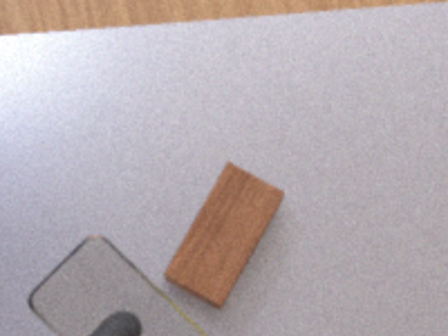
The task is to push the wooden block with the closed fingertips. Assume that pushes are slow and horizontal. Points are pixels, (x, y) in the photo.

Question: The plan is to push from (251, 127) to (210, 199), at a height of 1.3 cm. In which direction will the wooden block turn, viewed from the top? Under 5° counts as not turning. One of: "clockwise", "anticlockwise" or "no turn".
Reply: anticlockwise
